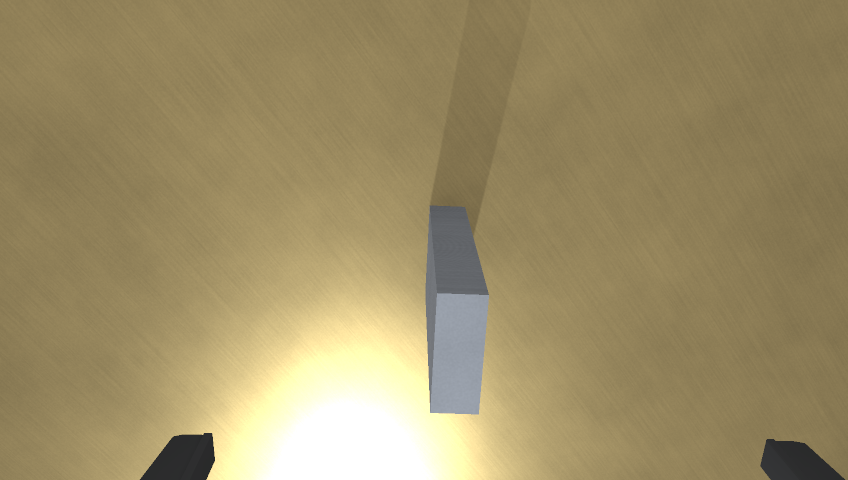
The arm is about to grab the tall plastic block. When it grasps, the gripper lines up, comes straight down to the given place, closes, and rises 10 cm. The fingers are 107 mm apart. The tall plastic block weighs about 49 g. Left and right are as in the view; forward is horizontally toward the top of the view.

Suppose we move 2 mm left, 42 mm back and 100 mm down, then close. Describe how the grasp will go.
The fingers miss it, and close on air.

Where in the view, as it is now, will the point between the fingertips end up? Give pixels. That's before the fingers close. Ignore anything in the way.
[450, 370]

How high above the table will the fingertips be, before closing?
55 mm

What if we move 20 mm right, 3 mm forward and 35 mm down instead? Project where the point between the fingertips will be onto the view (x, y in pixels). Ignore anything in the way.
[556, 348]

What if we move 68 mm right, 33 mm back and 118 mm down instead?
[628, 324]

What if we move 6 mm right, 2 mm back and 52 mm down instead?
[490, 332]

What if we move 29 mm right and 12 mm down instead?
[621, 410]

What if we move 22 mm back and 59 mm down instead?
[465, 383]

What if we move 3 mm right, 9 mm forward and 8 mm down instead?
[500, 385]

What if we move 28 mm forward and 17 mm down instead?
[486, 283]
